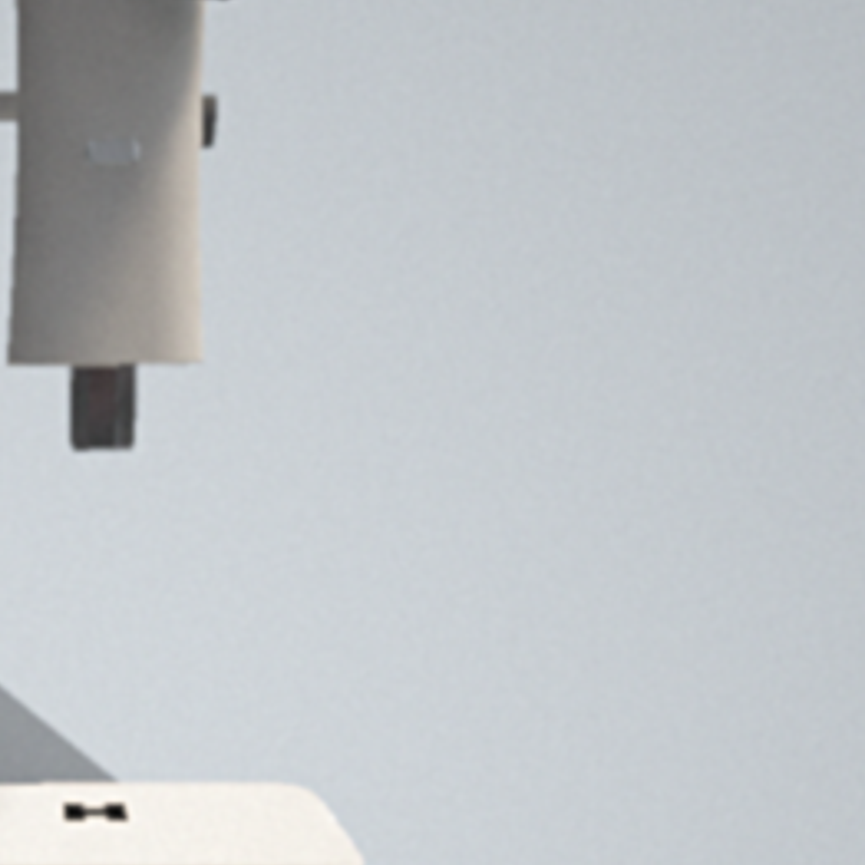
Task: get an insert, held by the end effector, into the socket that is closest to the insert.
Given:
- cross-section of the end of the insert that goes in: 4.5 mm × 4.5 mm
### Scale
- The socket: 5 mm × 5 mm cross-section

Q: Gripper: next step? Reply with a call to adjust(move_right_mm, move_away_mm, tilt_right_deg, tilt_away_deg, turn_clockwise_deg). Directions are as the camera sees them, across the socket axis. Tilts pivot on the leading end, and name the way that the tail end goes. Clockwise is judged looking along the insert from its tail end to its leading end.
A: adjust(0.1, 0.0, 0, 0, 0)
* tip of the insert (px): (100, 450)
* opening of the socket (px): (95, 811)
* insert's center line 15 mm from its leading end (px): (104, 212)
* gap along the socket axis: 26.8 mm
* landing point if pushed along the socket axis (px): (94, 811)
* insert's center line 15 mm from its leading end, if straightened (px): (104, 212)
